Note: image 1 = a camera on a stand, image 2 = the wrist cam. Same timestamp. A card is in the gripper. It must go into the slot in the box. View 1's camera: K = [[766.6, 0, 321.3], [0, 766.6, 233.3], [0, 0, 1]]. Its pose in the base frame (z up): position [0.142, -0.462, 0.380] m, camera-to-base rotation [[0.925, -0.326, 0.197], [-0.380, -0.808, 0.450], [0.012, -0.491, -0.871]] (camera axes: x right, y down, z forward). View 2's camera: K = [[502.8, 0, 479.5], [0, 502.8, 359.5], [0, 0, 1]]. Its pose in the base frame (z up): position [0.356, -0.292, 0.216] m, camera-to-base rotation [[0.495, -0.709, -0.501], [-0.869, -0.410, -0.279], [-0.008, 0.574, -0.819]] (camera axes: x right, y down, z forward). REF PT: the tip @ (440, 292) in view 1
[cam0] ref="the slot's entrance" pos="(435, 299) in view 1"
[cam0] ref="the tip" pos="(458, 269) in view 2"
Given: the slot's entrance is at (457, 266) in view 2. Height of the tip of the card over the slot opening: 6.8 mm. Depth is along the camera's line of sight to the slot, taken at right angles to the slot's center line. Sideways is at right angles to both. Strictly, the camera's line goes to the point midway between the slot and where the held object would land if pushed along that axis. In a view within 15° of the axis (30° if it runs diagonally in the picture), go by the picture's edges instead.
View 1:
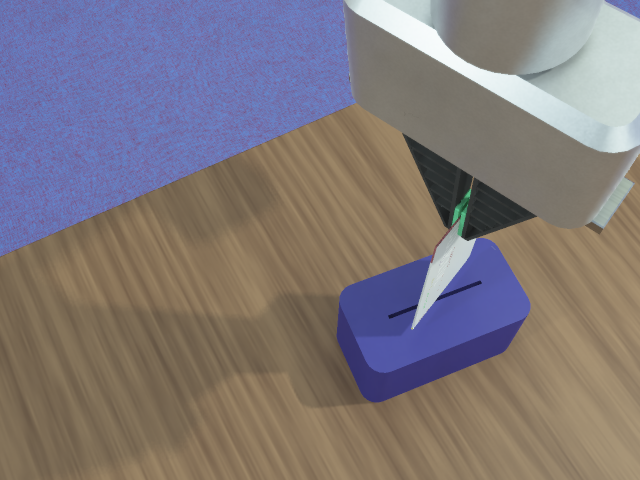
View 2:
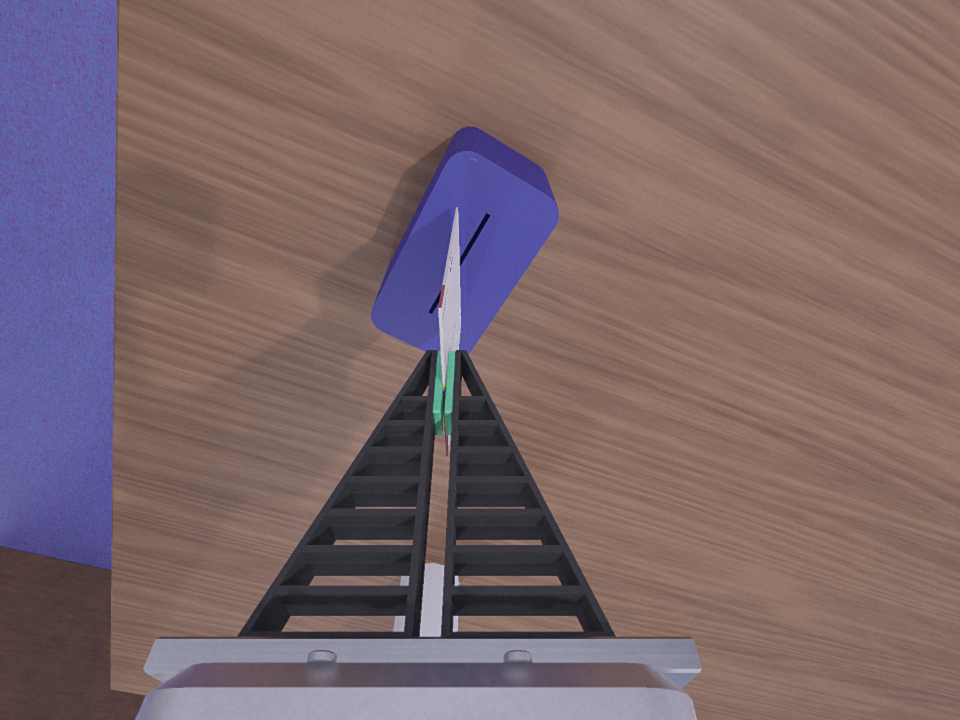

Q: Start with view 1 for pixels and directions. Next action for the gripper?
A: Twist the card 29.7° clockwise, as seen from its rear end. Shift the card 1 mm to the left and 1 mm toward the viewer. Then slide it straight in.
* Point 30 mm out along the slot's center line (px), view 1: (444, 274)
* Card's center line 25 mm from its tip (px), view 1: (448, 270)
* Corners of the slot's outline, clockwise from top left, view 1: (388, 315), (479, 280), (481, 283), (389, 318)
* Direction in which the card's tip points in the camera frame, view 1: [-0.02, 0.51, 0.86]
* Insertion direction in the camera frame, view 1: [-0.01, 0.49, 0.87]
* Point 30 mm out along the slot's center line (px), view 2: (454, 298)
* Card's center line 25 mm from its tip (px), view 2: (455, 295)
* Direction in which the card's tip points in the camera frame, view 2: [0.02, -0.56, 0.83]
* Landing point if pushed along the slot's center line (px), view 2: (459, 262)
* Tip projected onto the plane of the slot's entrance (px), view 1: (438, 297)
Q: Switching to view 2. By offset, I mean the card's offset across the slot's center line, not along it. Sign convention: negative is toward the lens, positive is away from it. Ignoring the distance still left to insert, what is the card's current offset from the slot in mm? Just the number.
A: -2
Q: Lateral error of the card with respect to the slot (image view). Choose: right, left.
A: Right
